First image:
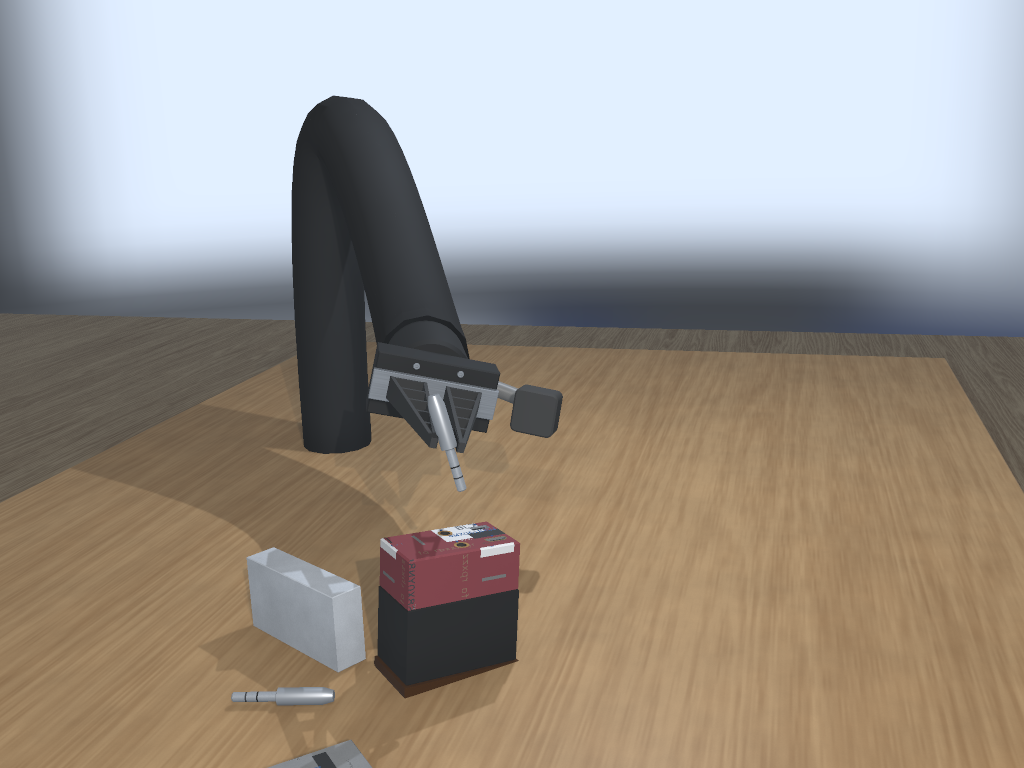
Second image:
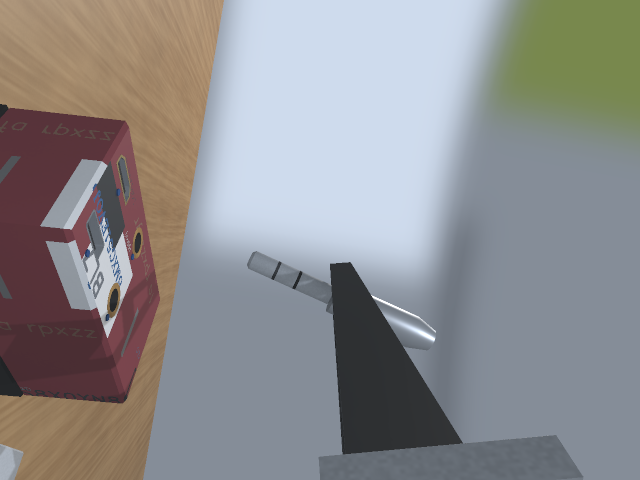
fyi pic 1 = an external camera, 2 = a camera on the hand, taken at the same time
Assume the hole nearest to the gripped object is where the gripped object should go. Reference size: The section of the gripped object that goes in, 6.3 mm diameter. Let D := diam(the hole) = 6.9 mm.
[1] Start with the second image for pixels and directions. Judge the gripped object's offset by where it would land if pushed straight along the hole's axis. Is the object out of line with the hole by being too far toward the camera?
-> Yes

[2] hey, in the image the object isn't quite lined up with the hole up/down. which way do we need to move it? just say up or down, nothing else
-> up

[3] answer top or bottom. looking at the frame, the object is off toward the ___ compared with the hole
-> bottom

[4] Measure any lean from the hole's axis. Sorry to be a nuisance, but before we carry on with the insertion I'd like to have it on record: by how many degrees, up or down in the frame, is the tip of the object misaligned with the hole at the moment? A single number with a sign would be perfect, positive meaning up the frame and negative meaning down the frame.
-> +19°

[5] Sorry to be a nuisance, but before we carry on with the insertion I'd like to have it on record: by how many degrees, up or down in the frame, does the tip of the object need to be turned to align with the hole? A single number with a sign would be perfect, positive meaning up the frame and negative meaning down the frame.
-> -19°

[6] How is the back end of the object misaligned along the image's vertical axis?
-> Tilted down

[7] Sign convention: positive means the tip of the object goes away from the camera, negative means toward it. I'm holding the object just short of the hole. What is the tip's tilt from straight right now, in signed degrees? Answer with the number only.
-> -3
